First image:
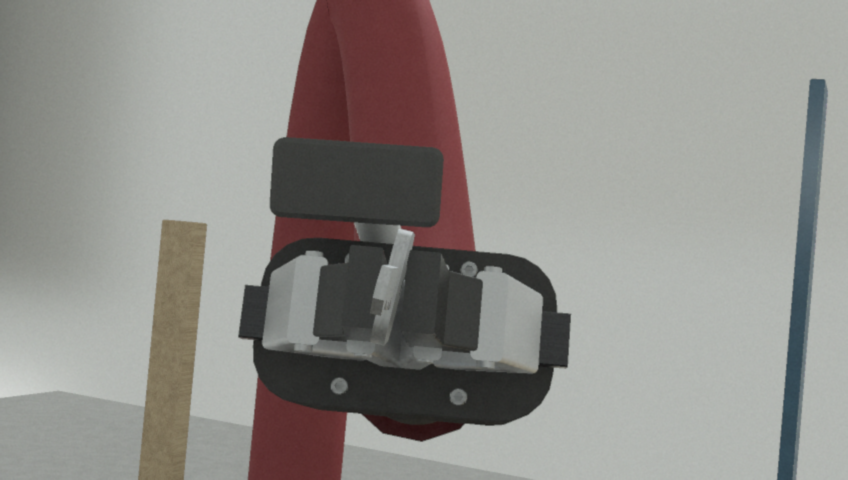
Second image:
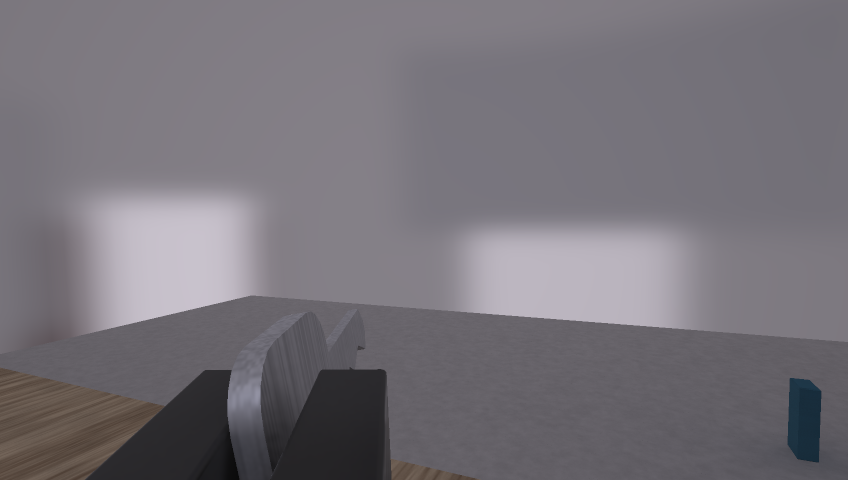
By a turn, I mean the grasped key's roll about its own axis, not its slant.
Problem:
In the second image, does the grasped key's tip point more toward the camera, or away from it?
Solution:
Away
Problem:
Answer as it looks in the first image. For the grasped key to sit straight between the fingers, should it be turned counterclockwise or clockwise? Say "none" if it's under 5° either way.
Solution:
Counterclockwise
